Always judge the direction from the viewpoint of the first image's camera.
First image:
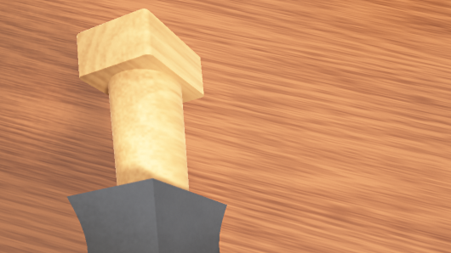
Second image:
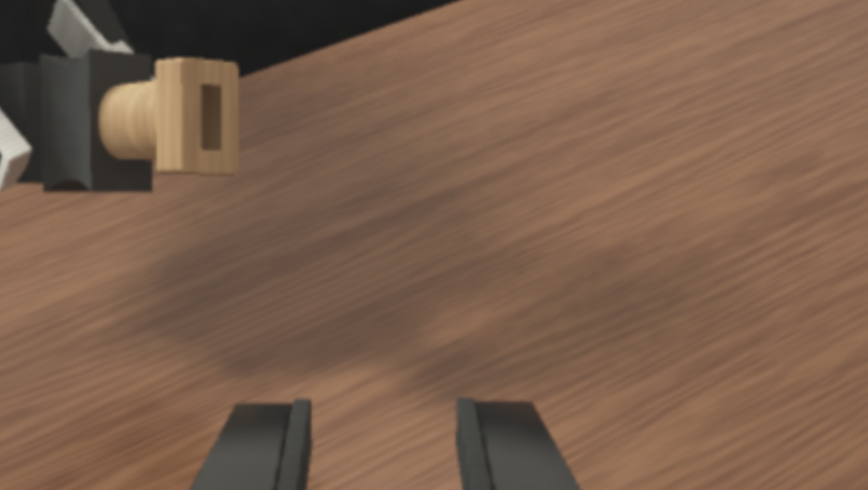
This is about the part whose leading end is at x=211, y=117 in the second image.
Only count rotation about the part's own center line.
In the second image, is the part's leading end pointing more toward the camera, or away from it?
toward
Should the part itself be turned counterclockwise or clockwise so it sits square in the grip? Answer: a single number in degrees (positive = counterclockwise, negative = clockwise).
-26
